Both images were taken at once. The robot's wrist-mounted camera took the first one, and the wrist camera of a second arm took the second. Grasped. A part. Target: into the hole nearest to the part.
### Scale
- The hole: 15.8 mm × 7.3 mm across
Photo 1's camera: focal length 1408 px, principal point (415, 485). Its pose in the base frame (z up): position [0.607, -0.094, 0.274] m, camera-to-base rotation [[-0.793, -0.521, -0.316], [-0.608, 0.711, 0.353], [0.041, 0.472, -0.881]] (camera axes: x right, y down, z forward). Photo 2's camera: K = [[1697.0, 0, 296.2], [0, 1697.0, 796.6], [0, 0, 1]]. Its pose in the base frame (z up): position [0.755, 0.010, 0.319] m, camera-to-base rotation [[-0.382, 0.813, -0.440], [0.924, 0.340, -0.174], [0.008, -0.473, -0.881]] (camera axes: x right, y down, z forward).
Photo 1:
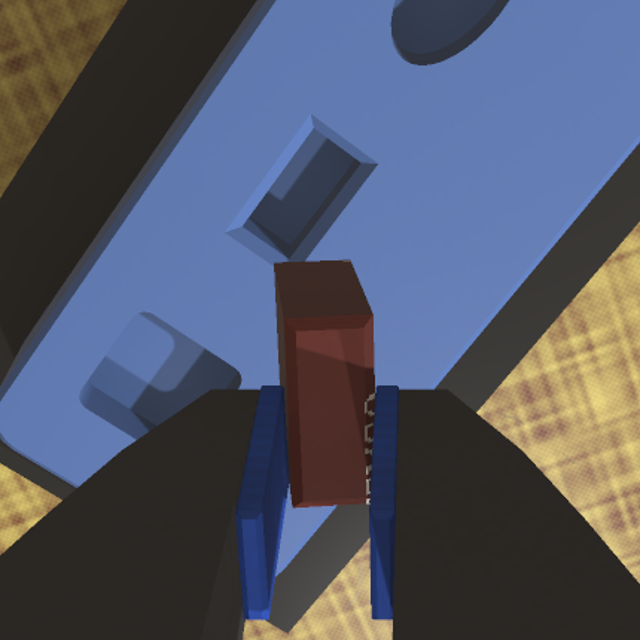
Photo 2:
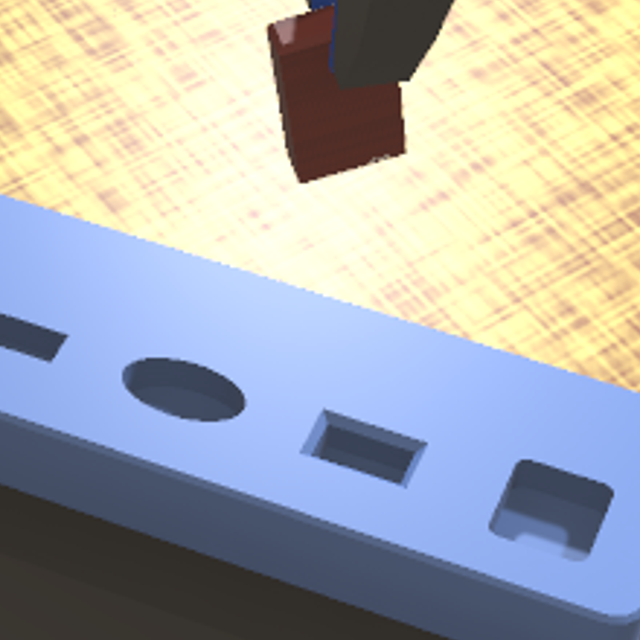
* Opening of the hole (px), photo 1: (300, 198)
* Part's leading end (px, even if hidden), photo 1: (314, 343)
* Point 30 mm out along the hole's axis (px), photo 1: (292, 280)
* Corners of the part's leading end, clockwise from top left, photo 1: (283, 269), (340, 267), (345, 413), (290, 416)
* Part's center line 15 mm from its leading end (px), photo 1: (327, 393)
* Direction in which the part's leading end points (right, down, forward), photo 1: [-0.13, -0.36, 0.92]
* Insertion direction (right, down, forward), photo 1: [-0.04, -0.47, 0.88]
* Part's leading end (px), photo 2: (347, 158)
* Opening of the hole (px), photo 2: (363, 448)
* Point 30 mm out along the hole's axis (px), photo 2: (372, 316)
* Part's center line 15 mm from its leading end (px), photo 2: (334, 60)
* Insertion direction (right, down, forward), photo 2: [-0.01, 0.47, 0.88]
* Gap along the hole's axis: 57 mm
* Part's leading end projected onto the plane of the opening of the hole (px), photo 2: (335, 438)
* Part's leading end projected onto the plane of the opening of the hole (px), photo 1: (324, 166)
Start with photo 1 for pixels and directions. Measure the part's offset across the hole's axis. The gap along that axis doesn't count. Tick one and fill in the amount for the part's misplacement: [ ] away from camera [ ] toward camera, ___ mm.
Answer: Toward camera, 4 mm
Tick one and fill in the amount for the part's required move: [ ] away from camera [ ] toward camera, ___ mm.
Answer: Away from camera, 4 mm
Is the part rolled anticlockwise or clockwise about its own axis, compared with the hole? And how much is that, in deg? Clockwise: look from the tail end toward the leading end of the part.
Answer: Anticlockwise, 38°
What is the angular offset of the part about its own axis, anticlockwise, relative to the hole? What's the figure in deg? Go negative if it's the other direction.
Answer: 38
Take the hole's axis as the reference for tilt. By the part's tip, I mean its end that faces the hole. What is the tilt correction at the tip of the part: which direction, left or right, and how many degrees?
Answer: Right, 4°
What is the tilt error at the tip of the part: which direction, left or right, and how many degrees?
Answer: Left, 4°
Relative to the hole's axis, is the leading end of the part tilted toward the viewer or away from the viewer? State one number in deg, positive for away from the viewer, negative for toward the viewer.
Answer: 8
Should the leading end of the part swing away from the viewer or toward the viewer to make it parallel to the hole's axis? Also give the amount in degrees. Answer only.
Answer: Toward, 8°
